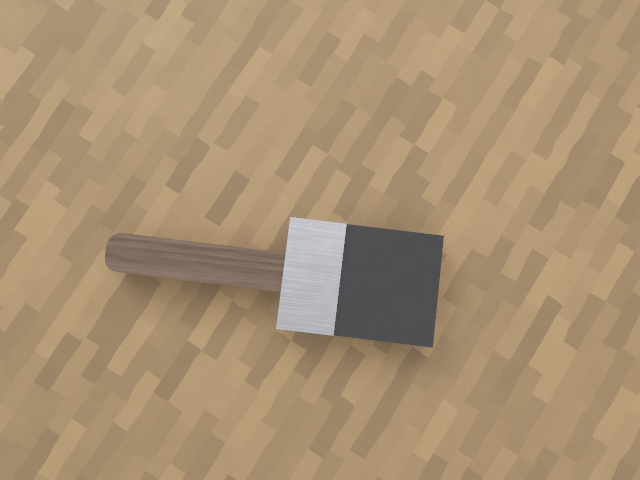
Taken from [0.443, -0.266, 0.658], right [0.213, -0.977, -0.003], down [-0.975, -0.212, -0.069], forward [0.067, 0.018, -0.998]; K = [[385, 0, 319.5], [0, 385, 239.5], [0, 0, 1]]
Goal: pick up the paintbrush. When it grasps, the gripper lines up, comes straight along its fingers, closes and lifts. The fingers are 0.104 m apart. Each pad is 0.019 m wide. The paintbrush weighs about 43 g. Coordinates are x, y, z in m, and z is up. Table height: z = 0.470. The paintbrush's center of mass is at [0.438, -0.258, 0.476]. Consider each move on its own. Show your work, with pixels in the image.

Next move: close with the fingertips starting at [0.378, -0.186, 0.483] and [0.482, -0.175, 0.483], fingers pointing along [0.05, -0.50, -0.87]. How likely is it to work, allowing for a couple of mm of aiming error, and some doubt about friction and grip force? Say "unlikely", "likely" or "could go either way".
Open fingertips: [115, 370] and [148, 143]
Their height above the table: 0.013 m
Way in: clear.
The fingers overlap it by 0.004 m from their tips.
Width at the pads: 0.017 m
Once gripped, the pads press on it head-on.
Weight: about 43 g
Center of mass: [303, 274]
The pads can hold that.
Answer: likely

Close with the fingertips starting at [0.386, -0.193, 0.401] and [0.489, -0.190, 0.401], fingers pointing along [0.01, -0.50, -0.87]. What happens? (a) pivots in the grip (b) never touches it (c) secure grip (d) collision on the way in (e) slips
Open fingertips: [194, 328] and [226, 175]
Their height above the table: -0.069 m
Way in: a finger hits the table at [47, 332].
Answer: d

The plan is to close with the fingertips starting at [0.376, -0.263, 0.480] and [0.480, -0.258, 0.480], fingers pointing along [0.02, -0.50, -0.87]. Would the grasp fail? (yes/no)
Open fingertips: [282, 411] and [320, 185]
Their height above the table: 0.010 m
Way in: clear.
The fingers overlap it by 0.008 m from their tips.
Width at the pads: 0.050 m
Once gripped, the pads press on it head-on.
Weight: about 43 g
Center of mass: [303, 274]
The pads can hold that.
Answer: no

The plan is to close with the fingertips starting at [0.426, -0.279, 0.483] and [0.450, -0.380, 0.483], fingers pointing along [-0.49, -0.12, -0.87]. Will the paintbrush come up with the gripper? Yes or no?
Open fingertips: [341, 309] and [572, 304]
Their height above the table: 0.013 m
Way in: a finger hits the paintbrush at [339, 286].
Answer: No

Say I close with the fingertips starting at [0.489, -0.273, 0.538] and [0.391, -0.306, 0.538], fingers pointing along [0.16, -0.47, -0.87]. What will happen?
Open fingertips: [374, 128] and [415, 464]
Their height above the table: 0.068 m
Way in: clear.
Between the pads: nothing. They close 0.059 m short of it.
Answer: The fingers miss it, and close on air.

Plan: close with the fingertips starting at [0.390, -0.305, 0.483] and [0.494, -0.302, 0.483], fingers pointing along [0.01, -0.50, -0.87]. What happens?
Open fingertips: [381, 401] and [421, 174]
Their height above the table: 0.013 m
Way in: clear.
The fingers overlap it by 0.004 m from their tips.
Width at the pads: 0.050 m
Once gripped, the pads press on it about 5° from head-on.
Weight: about 43 g
Center of mass: [303, 274]
The pads can hold that.
Answer: It's held firmly, and lifts cleanly.
